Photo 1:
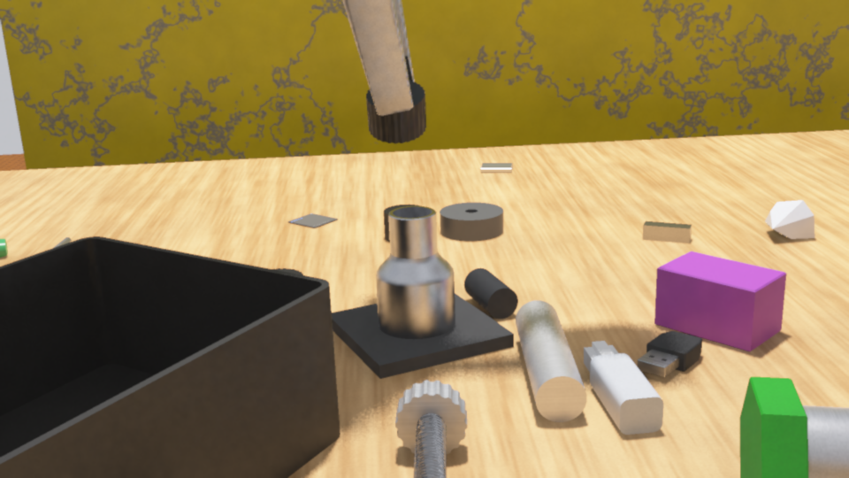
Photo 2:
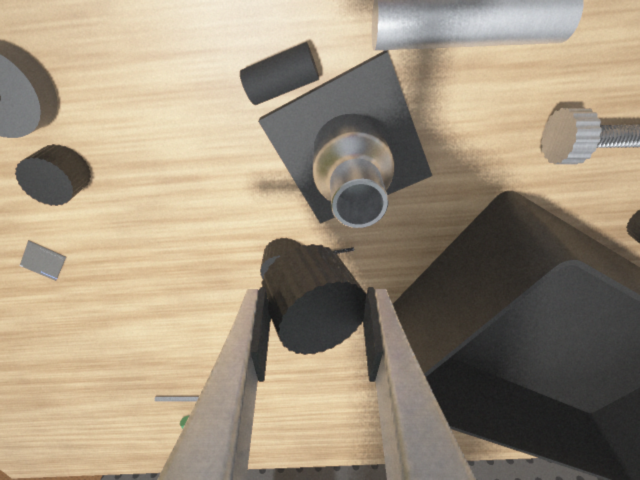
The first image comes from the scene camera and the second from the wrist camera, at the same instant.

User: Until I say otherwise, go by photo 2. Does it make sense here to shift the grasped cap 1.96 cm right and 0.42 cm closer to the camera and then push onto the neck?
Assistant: No. Tilt the grasped cap's back end 22° left, pivoting on its leading end. Then make that move, and slide it straight on.
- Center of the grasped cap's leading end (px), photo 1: (397, 127)
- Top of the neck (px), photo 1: (412, 212)
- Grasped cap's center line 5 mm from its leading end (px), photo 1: (397, 117)
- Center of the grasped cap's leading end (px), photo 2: (302, 279)
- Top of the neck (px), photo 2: (359, 205)
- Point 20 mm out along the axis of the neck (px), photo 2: (366, 238)
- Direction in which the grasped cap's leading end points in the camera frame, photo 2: [-0.38, -0.52, 0.77]
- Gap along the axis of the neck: 3.25 cm
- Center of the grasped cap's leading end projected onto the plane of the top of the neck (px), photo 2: (305, 219)
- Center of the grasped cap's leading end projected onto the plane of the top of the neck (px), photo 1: (400, 200)
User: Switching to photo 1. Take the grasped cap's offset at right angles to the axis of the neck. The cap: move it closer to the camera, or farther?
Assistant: Closer
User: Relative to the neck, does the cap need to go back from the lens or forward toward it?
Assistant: Forward toward the lens, 19.5 mm.
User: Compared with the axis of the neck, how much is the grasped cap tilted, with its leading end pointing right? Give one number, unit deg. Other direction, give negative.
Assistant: +1
